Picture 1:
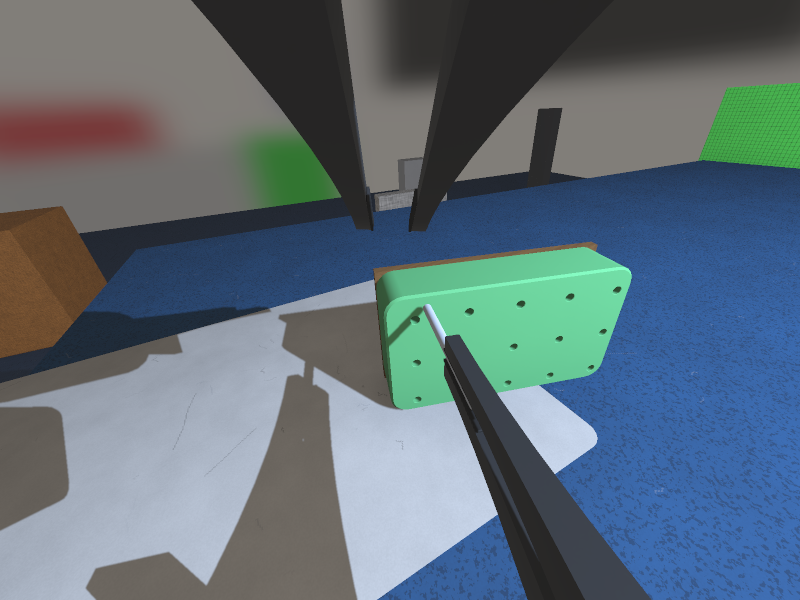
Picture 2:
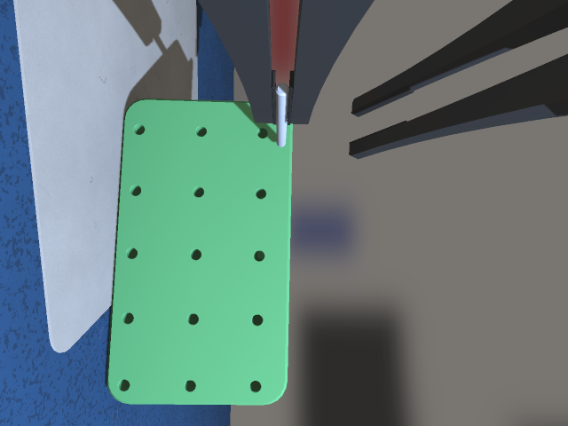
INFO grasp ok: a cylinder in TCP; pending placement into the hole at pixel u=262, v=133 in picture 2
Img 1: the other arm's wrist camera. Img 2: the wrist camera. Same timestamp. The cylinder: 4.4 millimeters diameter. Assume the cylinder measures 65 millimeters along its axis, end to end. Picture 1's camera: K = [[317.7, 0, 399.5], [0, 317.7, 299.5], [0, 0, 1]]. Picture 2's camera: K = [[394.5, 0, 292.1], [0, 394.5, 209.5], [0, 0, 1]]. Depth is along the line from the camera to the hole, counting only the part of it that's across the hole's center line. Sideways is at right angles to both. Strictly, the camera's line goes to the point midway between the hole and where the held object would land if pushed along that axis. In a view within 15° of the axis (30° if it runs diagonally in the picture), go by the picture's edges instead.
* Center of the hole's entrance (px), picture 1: (415, 320)
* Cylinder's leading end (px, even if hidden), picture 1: (426, 307)
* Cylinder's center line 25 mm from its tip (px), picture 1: (441, 336)
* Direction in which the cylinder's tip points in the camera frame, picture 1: [-0.19, -0.49, 0.85]
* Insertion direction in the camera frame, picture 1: [-0.19, -0.49, 0.85]
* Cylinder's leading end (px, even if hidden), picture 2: (281, 142)
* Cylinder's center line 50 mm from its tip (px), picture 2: (282, 105)
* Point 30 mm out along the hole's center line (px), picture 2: (259, 112)
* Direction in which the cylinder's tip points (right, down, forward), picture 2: [-0.04, 0.10, 0.99]
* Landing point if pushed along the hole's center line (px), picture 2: (281, 144)
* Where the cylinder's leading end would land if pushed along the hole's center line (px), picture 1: (425, 304)
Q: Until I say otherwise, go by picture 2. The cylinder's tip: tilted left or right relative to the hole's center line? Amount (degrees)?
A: 0 degrees
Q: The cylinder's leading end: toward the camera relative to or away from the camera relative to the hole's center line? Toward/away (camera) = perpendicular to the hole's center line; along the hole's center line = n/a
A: Toward
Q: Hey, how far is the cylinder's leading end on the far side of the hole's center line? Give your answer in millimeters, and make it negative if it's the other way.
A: -6.3
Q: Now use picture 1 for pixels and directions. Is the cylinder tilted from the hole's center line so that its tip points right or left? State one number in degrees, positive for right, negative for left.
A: 0
